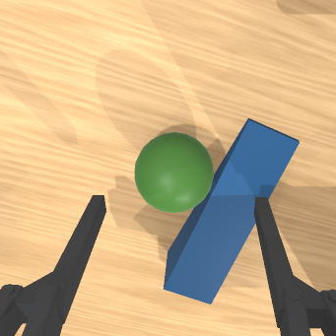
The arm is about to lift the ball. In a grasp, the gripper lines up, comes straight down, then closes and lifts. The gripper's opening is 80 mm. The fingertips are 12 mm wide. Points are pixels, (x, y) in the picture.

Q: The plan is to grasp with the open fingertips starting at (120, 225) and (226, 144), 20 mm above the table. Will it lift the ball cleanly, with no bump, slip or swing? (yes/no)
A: yes
